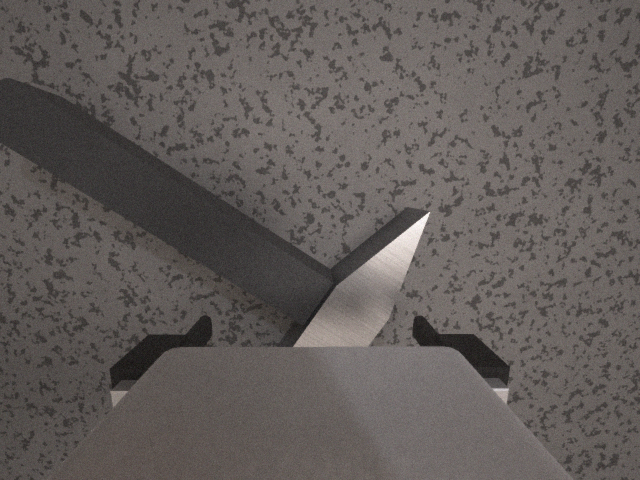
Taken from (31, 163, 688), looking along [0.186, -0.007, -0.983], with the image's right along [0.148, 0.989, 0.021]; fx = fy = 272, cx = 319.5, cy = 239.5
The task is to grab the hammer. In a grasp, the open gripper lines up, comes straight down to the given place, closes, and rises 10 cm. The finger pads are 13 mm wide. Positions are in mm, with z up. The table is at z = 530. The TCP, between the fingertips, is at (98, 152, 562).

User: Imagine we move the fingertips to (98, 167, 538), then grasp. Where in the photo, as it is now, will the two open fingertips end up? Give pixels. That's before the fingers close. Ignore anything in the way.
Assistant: (252, 301) and (422, 302)

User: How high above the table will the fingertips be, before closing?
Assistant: 8 mm

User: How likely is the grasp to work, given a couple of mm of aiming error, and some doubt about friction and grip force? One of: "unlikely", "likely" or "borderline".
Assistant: borderline

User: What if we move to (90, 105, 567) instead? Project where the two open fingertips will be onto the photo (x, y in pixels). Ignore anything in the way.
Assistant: (107, 330) and (317, 330)

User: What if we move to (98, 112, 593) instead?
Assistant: (79, 381) and (337, 379)
